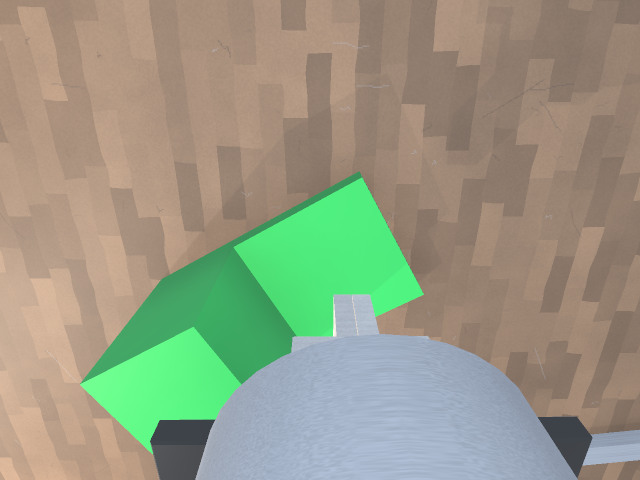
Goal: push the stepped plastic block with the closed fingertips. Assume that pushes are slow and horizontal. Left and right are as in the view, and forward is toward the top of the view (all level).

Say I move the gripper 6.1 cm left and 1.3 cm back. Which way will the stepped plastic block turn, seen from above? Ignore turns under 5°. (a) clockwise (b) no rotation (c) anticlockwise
c
